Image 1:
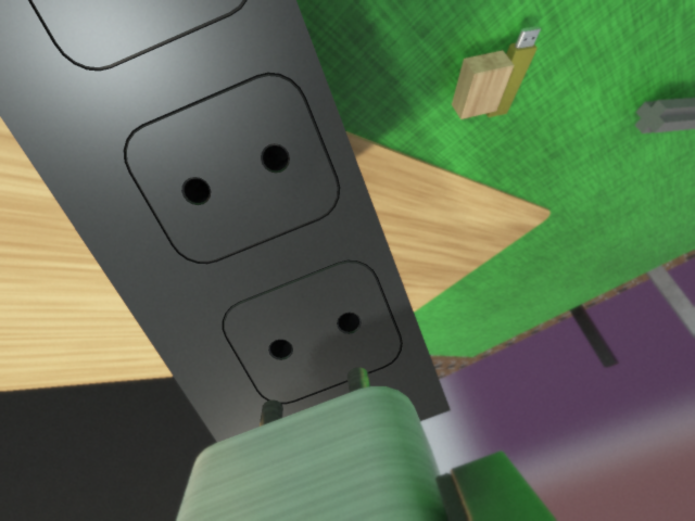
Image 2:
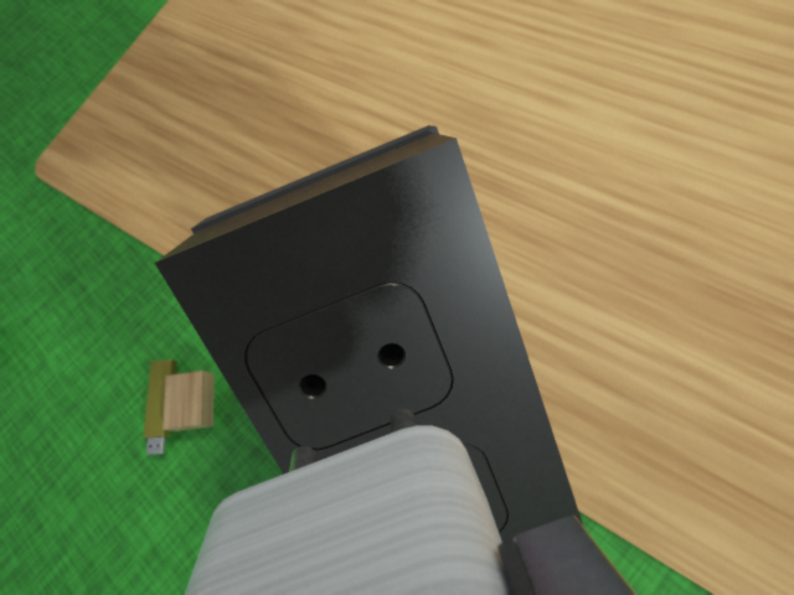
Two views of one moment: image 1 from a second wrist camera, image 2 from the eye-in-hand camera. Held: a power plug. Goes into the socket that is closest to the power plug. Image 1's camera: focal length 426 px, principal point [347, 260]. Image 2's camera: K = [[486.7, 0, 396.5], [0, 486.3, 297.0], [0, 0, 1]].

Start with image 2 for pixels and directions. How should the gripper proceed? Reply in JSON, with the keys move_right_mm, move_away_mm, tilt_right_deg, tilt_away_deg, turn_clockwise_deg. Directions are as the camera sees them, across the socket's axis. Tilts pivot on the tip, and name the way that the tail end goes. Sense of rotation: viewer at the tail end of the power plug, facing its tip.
{"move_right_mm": -0.2, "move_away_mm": -0.5, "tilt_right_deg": 0, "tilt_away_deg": 0, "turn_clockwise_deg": 0}
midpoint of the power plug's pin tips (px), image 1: [314, 390]
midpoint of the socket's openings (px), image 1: [314, 336]
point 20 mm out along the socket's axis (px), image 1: [315, 384]
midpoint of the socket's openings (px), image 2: [352, 371]
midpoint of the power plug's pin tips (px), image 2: [352, 435]
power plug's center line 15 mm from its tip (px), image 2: [353, 496]
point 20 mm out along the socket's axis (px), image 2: [351, 424]
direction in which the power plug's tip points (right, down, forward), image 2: [-0.09, -0.35, 0.93]
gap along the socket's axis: 23 mm
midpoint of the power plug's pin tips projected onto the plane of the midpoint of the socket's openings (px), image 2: [353, 373]
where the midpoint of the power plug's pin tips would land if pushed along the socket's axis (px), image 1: [313, 334]
